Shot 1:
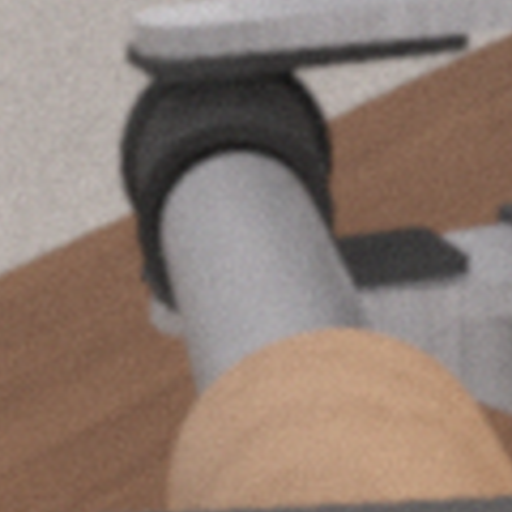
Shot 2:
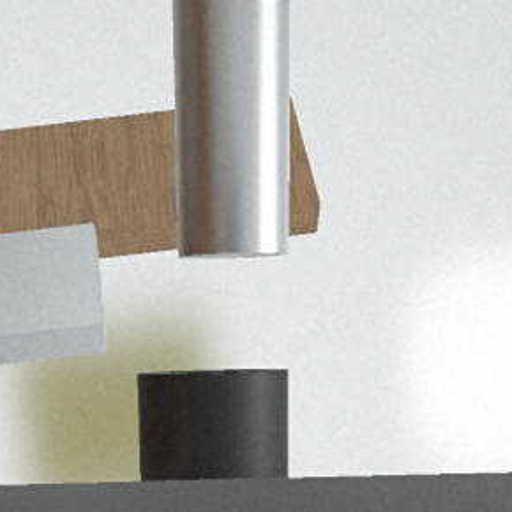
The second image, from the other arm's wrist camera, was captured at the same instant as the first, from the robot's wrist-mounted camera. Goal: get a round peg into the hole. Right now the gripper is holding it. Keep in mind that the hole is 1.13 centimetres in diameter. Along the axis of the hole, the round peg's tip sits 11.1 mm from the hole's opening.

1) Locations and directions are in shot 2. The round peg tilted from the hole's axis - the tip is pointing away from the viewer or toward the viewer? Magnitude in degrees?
away, 3°
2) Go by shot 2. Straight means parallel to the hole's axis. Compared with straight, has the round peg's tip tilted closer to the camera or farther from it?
Farther from the camera.
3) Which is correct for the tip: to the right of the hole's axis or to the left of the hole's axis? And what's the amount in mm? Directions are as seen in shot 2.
right, 2.2 mm
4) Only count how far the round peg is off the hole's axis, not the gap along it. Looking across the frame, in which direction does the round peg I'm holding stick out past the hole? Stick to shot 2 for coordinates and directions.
To the right.
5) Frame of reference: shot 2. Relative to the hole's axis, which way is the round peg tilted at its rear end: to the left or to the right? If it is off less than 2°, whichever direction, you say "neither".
neither
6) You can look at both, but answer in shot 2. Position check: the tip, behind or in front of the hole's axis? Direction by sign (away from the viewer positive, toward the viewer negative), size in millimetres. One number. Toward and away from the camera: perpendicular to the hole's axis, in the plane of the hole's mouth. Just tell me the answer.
0.2
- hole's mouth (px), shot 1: [235, 222]
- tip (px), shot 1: [238, 230]
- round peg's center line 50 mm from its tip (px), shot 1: [327, 476]
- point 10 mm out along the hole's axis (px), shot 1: [240, 257]
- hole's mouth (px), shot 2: [212, 371]
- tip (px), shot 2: [233, 255]
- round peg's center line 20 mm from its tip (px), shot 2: [230, 32]
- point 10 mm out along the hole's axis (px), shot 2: [210, 267]
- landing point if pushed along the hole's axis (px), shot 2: [234, 370]
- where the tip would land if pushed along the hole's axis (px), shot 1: [232, 193]
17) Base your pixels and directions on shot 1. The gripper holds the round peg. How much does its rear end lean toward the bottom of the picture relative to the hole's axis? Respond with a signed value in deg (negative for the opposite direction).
0
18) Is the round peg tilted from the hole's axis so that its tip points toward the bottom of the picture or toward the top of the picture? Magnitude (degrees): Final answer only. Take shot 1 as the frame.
0°
